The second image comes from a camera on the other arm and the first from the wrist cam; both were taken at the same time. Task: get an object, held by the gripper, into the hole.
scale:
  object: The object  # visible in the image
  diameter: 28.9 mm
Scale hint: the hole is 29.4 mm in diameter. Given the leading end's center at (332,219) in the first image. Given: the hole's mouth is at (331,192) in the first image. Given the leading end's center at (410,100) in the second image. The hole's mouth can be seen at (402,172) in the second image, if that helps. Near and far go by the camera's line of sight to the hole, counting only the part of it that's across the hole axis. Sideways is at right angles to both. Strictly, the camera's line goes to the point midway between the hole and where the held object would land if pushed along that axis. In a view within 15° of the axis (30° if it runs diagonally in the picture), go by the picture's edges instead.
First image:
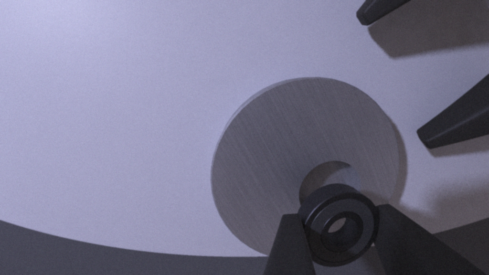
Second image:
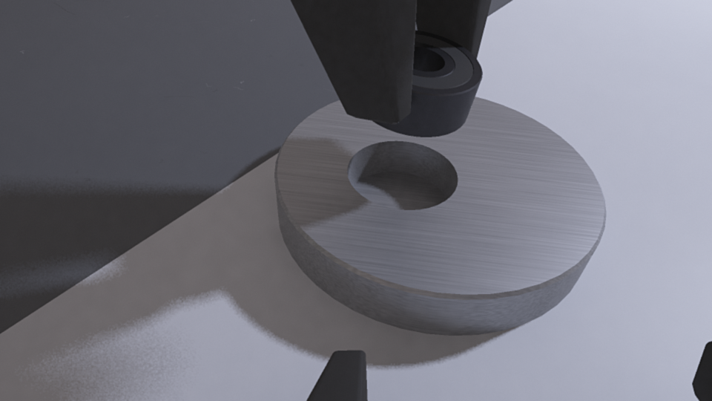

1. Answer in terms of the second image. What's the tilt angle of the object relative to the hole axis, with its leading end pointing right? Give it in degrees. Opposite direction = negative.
-6.0

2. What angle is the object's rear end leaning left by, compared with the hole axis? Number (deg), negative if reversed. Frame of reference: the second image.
-6.0

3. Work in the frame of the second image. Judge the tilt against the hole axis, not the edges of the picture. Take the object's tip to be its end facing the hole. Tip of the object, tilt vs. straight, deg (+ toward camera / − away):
-3.6°

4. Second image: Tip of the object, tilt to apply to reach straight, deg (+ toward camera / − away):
3.6°

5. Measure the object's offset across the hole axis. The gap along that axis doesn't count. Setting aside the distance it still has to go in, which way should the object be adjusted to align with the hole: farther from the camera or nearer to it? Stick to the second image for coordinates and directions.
Nearer
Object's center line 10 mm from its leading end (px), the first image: (341,230)
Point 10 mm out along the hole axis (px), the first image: (338,202)
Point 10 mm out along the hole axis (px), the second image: (406,141)
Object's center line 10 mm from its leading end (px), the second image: (420,64)
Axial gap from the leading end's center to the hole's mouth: 18.3 mm
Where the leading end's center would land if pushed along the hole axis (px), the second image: (402,159)
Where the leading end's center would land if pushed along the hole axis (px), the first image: (320,198)
